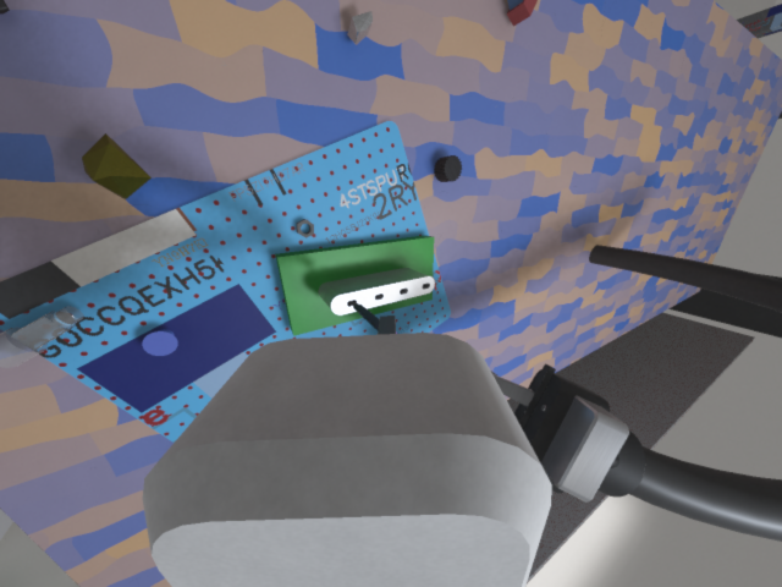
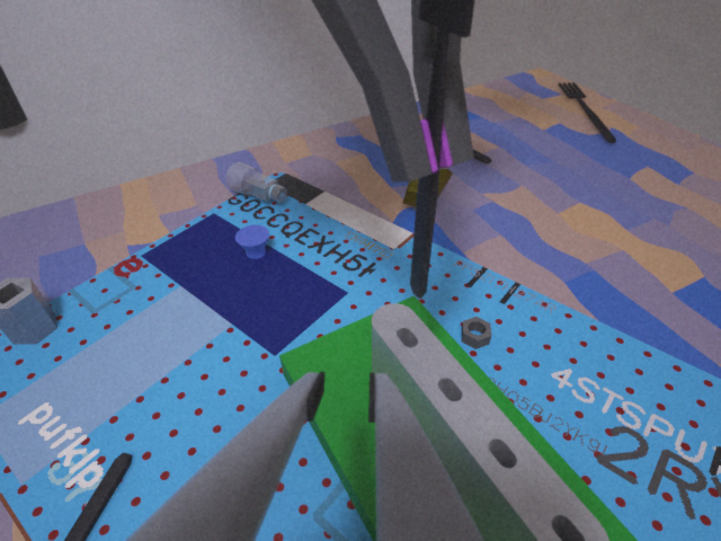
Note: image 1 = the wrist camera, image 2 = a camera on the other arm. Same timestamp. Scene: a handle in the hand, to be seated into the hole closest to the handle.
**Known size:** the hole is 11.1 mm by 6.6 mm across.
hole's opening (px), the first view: (352, 303)
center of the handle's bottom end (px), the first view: (356, 305)
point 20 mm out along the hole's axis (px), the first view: (360, 310)
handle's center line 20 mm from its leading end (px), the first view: (365, 313)
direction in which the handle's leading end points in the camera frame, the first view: [-0.49, -0.33, 0.81]
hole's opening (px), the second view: (407, 337)
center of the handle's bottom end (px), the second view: (417, 294)
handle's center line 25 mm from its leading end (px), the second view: (422, 247)
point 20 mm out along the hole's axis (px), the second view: (409, 305)
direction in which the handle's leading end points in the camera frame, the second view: [0.02, 0.72, 0.70]
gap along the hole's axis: 20 mm
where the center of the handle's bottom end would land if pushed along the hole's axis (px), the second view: (414, 326)
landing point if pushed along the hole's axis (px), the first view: (348, 298)

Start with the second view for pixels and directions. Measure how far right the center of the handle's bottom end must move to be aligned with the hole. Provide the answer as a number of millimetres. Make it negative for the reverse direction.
-3

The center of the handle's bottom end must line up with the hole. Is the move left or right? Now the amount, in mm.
3 mm left

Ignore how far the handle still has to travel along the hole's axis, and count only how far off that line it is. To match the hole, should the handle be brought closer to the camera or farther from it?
Closer

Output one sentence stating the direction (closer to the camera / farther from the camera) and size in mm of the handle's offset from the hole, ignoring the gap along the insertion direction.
The handle is 6 mm farther from the camera.

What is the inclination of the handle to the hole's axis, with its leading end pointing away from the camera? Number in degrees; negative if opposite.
0

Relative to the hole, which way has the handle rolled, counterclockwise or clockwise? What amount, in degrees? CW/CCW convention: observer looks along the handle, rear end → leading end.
1° counterclockwise

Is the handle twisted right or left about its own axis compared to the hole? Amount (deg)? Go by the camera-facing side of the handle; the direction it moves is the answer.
1° right

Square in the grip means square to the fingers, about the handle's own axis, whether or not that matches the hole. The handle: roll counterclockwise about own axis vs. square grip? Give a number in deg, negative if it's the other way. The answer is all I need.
0

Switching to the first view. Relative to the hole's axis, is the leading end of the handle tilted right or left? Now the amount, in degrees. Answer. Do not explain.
0°
